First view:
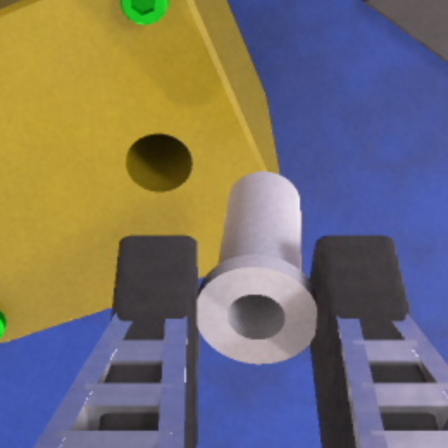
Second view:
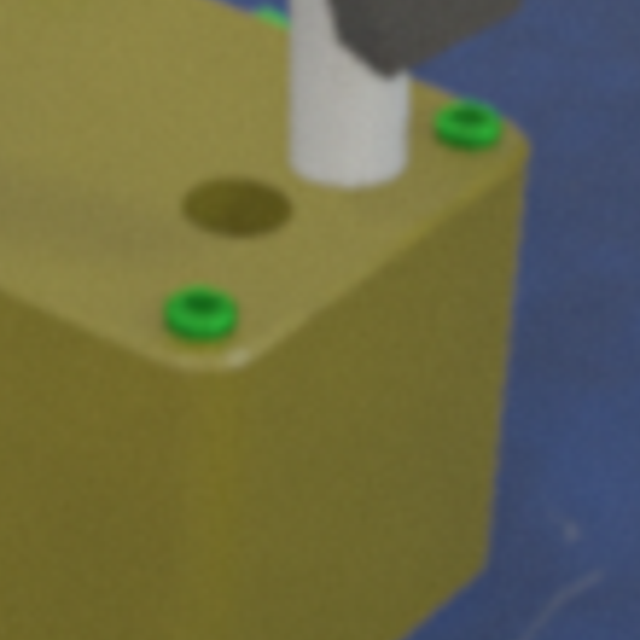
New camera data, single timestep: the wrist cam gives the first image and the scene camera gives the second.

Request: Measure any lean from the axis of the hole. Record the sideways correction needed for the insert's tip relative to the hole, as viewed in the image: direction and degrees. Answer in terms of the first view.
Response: Left, 6°

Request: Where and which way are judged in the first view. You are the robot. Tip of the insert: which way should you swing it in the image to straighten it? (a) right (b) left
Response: b

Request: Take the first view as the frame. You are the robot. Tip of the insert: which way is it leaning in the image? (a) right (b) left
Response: a

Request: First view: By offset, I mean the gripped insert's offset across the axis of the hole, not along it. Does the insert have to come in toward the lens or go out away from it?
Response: out

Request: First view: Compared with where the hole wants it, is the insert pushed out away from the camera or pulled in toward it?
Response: Pulled in

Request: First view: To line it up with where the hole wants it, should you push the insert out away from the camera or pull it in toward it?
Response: Push out

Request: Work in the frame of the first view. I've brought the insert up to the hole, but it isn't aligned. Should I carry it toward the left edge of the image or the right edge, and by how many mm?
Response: The left edge, 13.7 mm

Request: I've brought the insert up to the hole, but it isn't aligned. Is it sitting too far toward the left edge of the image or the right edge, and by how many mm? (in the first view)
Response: The right edge, 13.7 mm

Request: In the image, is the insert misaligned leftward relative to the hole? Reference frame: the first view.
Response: No
